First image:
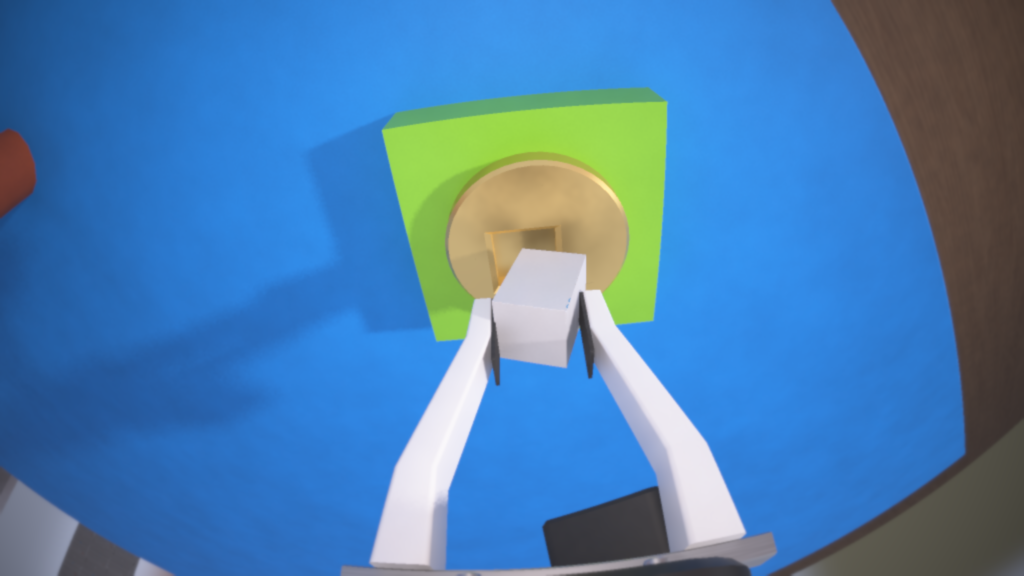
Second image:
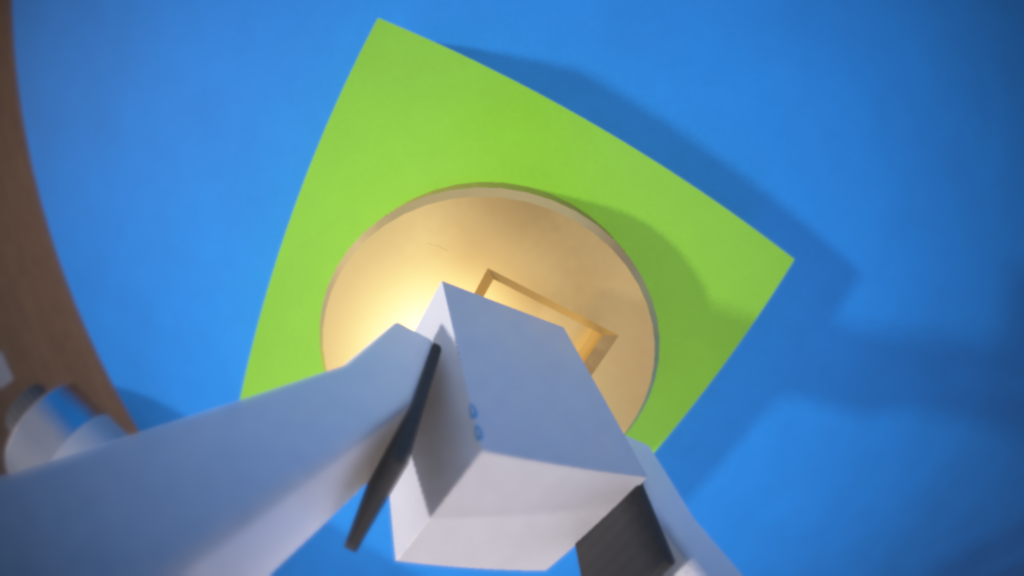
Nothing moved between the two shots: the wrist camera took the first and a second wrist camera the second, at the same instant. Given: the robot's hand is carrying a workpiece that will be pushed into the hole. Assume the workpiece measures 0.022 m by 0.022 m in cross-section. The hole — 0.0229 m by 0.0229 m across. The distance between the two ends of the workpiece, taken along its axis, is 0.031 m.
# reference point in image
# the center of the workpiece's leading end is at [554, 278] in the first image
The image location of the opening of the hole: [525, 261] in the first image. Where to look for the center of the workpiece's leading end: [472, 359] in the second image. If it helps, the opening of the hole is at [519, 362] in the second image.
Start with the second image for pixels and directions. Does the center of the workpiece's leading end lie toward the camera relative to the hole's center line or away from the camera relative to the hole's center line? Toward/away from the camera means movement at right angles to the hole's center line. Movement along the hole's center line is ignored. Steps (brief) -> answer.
The second image: leading end at [472, 359], hole at [519, 362]
The first image: leading end at [554, 278], hole at [525, 261]
Let g be the gap along the axis, d the offset away from the second image's camera, and s the offset to the right in the second image
s ≈ -8.1 mm
In the second image it looks -0.4 mm out along the axis: 0.48 g + 0.87 d + 0.08 s = -0.4
In the first image it looks 6.9 mm out along the axis: 0.55 g - 0.76 d + 0.34 s = 6.9
Solving: g = 10.2 mm, d = -5.3 mm
So: Toward
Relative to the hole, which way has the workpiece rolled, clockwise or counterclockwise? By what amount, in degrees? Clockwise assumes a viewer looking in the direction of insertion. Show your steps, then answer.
Across its leading end, its midline runs from [410, 338] to [528, 376]
Matched to the hole, that would run from [409, 340] to [529, 374]
So it's rolled about 2° clockwise
So: Clockwise, 2°
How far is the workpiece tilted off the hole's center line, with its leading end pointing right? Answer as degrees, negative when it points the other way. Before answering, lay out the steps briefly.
Leading end at [472, 359]
30 mm back along its center line: [518, 517]
If it were straight, that would be at [446, 490]
The difference has a component of 74.0 px right
At about 9.06 px/mm, that's 74.0 / 9.06 = 8.2 mm
Its tail end leans asin(8.2 / 30) = 16° that way, so its leading end points left
So: -16
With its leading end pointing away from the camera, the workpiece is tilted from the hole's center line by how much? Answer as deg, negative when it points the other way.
-10
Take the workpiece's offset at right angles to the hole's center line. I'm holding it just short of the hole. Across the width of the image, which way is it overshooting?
To the left.
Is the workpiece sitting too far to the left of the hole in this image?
Yes
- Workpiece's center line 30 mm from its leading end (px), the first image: [531, 333]
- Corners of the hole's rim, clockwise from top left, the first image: [490, 237], [555, 230], [558, 283], [498, 289]
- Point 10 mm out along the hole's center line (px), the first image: [527, 276]
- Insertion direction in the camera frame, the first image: [-0.02, -0.60, 0.80]
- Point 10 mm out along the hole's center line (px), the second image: [519, 390]
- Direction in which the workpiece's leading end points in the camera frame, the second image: [-0.24, -0.50, 0.83]
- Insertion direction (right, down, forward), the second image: [0.02, -0.34, 0.94]
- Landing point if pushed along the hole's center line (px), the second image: [478, 332]
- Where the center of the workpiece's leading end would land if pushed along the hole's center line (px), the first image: [552, 262]
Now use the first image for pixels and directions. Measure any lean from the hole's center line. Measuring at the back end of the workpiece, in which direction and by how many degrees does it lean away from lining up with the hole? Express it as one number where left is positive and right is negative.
+18°
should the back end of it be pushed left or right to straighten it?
right
